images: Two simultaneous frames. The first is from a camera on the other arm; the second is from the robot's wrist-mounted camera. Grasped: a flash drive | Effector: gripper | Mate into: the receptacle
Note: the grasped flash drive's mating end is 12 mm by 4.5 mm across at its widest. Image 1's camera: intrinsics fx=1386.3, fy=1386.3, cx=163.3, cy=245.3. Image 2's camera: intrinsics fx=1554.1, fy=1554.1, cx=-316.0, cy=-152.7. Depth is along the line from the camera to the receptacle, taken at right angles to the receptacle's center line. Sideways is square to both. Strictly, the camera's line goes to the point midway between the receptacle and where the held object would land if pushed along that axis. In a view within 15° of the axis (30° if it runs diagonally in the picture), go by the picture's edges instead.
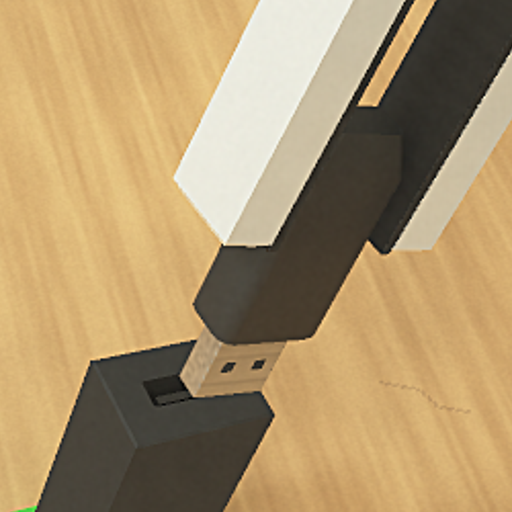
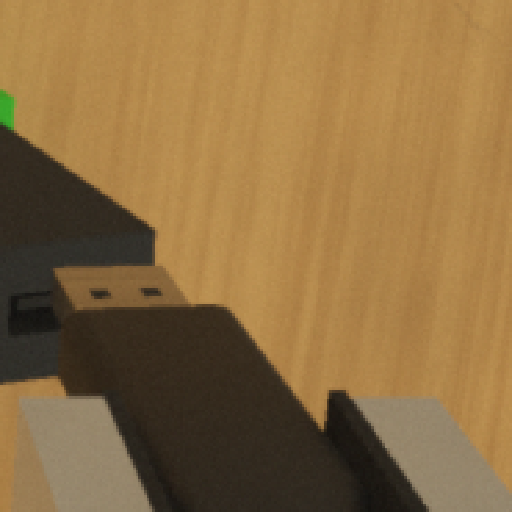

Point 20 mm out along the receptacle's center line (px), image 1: (224, 298)
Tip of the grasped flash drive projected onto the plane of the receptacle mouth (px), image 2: (65, 251)
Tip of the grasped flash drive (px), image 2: (106, 284)
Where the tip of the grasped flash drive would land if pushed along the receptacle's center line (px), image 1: (200, 423)
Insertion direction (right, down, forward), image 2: [-0.22, -0.12, 0.97]
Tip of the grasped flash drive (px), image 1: (219, 384)
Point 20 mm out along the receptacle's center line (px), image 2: (150, 391)
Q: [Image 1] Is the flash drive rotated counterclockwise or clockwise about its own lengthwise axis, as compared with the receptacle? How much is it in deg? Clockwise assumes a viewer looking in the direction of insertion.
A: 0°
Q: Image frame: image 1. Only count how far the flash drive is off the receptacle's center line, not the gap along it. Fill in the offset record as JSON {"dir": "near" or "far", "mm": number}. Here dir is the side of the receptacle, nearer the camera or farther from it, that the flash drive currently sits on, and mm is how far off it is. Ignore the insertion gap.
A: {"dir": "near", "mm": 5.1}
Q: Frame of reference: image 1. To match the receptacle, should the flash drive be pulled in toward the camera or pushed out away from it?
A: Pushed out
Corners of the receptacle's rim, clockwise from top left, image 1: (141, 381), (212, 366), (226, 391), (154, 407)
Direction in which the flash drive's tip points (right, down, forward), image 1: [-0.36, 0.77, 0.53]
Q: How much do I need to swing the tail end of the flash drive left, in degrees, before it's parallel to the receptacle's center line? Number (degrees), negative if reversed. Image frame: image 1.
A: 2
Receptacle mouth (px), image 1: (184, 386)
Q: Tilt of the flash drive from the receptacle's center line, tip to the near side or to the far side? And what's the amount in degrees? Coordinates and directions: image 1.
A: Near side, 11°
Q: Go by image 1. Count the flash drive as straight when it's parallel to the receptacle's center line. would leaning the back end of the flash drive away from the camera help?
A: no
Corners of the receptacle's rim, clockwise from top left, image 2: (9, 295), (110, 284), (109, 324), (8, 336)
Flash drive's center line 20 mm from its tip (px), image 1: (276, 276)
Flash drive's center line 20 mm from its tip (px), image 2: (175, 392)
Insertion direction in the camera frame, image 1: [-0.27, 0.68, 0.68]
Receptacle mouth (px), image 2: (59, 310)
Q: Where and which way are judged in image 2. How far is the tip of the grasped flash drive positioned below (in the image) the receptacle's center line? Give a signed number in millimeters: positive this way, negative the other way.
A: -5.4
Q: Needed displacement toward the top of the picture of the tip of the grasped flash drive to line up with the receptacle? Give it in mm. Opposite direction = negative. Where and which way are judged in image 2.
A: -5.4
